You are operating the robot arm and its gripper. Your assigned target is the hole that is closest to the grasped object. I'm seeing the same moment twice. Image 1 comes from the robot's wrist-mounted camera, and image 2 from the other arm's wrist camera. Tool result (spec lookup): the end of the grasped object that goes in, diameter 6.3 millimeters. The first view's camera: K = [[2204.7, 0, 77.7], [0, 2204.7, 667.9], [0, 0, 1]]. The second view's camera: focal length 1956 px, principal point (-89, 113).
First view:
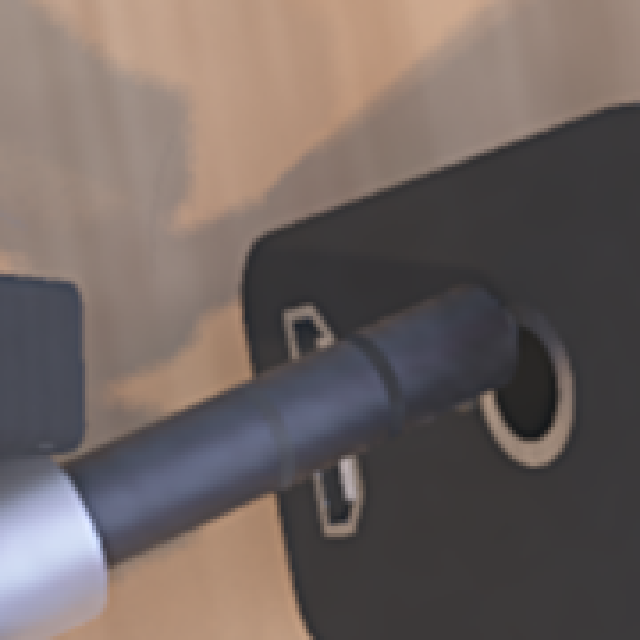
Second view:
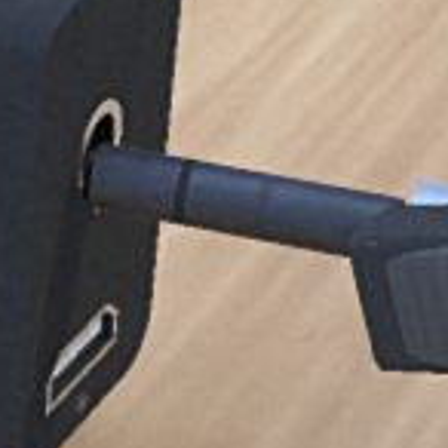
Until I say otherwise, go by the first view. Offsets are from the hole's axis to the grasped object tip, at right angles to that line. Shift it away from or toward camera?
Toward
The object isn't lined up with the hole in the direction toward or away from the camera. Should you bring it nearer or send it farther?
Nearer
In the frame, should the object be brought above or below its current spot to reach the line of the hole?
Below
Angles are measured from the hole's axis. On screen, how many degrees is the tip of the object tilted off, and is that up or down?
12°, up
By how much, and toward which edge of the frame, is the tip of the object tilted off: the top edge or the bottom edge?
12° toward the top edge
